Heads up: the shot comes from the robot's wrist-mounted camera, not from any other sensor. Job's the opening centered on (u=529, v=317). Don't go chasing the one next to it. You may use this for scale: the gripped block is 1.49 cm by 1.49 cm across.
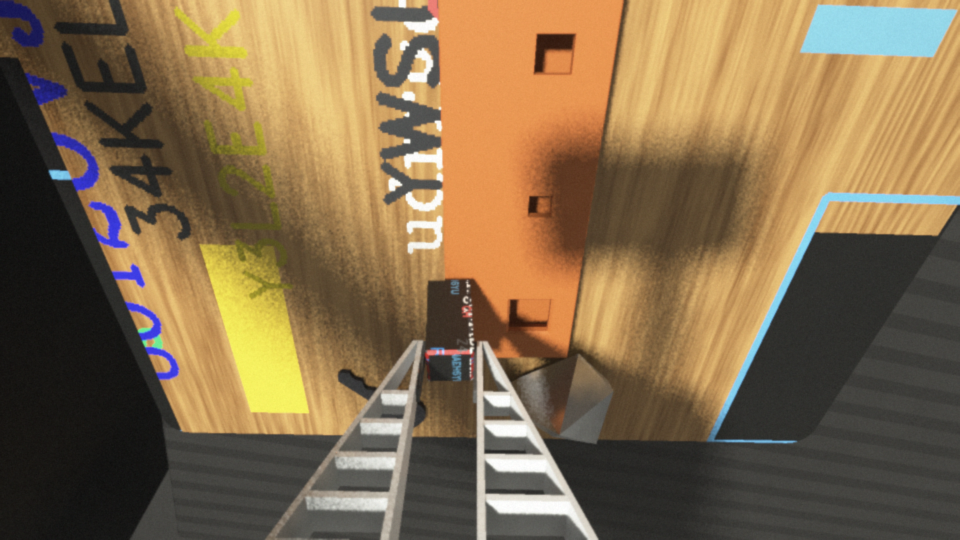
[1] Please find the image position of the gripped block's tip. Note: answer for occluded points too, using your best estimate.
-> [449, 293]
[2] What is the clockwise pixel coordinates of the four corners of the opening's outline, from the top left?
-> [510, 301], [551, 301], [547, 332], [508, 332]
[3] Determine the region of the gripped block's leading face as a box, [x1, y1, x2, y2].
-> [430, 280, 467, 306]
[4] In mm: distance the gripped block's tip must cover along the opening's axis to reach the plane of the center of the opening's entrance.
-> 3 mm
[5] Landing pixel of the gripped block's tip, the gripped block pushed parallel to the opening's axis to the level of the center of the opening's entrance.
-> [449, 288]
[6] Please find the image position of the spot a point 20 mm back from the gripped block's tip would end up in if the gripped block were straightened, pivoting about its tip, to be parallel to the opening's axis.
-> [447, 329]
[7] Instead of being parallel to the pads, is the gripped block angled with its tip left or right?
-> left
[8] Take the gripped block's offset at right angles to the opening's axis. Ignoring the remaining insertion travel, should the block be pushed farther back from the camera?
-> Yes.
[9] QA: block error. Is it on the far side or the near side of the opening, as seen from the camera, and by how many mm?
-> Near side, 16 mm
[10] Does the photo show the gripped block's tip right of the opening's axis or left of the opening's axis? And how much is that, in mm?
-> left, 29 mm
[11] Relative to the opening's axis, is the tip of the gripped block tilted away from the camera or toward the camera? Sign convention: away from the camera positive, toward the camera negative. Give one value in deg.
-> -6
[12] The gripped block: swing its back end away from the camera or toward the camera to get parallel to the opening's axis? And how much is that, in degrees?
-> toward, 6 deg
